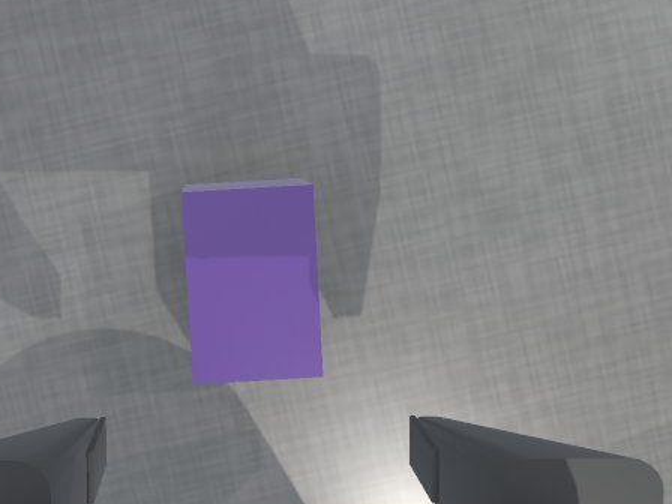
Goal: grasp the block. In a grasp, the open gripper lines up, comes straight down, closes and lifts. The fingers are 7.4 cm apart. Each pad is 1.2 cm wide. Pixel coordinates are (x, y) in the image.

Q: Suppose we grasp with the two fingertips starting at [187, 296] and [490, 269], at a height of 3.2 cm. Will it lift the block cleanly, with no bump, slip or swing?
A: No.
